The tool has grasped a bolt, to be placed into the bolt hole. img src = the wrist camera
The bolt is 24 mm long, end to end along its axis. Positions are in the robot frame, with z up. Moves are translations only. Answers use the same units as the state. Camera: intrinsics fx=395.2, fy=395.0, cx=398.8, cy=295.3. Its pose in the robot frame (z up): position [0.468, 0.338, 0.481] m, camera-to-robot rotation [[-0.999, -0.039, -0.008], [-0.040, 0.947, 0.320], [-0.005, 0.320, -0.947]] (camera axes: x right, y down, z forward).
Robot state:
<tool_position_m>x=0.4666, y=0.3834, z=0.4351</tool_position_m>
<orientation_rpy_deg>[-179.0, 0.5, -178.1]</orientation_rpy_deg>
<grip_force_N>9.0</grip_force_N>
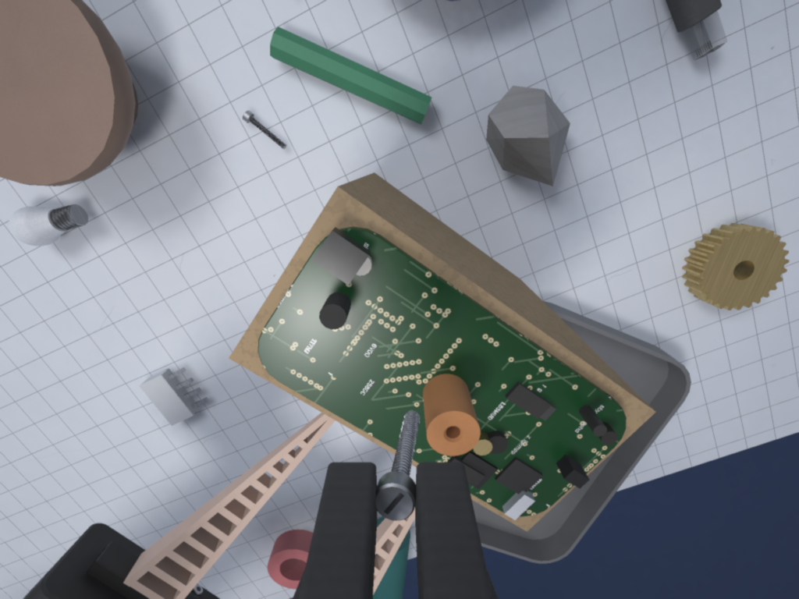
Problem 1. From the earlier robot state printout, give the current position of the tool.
x=0.4666, y=0.3834, z=0.4351
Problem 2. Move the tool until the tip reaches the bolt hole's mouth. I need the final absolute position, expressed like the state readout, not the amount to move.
x=0.4567, y=0.3935, z=0.4266
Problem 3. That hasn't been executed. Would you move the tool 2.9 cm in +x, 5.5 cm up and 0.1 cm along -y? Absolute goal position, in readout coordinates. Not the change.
x=0.4956, y=0.3824, z=0.4901
